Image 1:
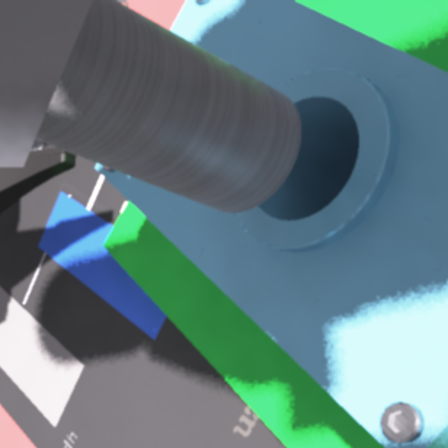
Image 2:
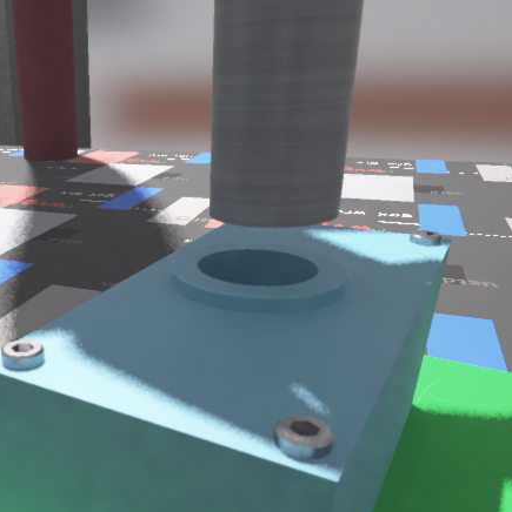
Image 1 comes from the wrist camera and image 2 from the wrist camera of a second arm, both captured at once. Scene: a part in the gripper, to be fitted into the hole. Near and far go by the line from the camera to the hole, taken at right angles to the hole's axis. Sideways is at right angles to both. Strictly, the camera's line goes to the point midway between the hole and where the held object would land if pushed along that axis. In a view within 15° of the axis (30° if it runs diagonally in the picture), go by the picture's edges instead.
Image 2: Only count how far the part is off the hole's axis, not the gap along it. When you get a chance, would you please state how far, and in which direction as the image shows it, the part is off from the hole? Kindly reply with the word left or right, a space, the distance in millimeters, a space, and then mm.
right 2.1 mm
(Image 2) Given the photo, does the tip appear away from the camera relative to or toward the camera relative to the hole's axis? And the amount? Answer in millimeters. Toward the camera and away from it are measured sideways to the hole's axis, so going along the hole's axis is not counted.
Toward, 3.2 mm
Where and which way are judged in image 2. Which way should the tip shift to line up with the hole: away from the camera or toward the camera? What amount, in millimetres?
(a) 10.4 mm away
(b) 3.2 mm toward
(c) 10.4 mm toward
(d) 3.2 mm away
d
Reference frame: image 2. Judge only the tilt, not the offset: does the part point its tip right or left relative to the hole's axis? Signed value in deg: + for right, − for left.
2.0
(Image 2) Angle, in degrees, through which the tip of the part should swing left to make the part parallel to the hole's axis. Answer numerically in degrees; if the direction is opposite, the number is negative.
2.0
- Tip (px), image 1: (244, 151)
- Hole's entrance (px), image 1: (300, 159)
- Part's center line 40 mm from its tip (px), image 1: (90, 78)
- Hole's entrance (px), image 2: (256, 266)
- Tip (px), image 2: (272, 212)
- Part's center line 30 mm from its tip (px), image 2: (284, 39)
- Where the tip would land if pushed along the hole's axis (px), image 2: (266, 271)
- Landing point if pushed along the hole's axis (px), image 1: (283, 166)
